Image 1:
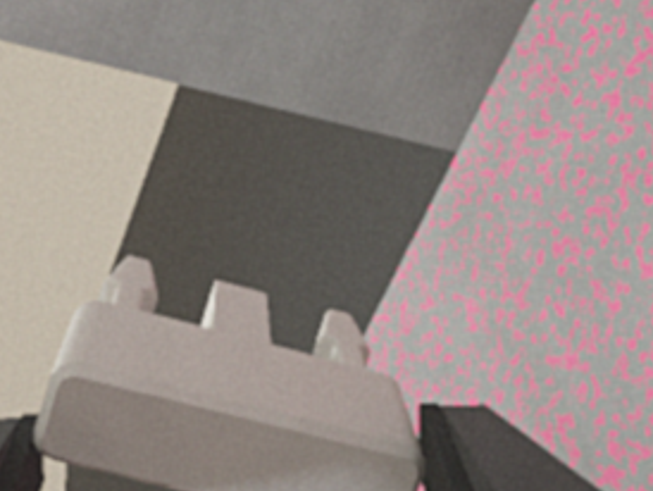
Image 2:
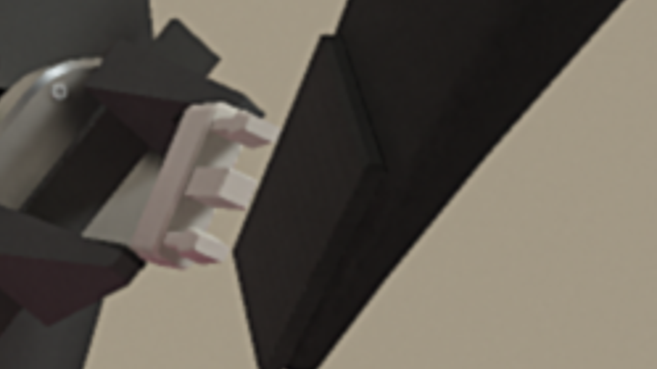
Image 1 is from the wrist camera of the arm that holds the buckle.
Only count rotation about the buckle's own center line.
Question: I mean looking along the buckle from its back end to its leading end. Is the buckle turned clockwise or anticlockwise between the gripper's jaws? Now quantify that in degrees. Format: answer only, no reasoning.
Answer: 17° clockwise
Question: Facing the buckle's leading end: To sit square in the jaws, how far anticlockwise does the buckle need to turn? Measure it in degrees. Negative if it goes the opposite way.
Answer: -17
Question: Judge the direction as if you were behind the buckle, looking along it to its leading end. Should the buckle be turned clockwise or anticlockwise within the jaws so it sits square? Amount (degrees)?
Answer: 17° anticlockwise
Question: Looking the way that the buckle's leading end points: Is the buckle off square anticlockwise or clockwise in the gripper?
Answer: clockwise
